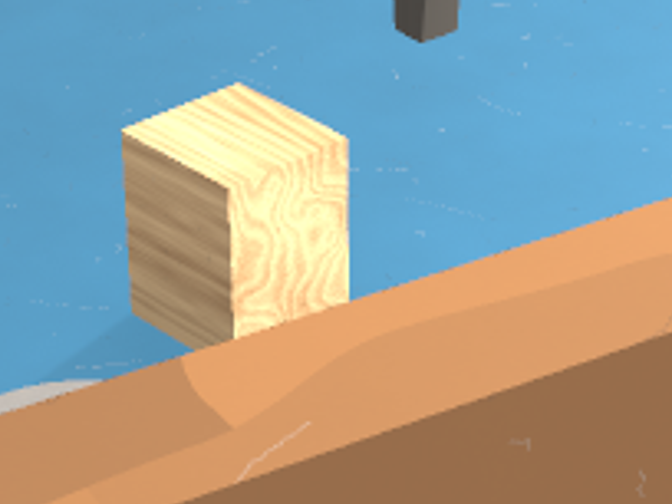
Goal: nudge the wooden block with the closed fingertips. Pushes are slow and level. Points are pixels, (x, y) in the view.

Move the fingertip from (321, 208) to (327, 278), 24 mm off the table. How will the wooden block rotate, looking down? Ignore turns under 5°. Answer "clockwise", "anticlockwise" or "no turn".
clockwise
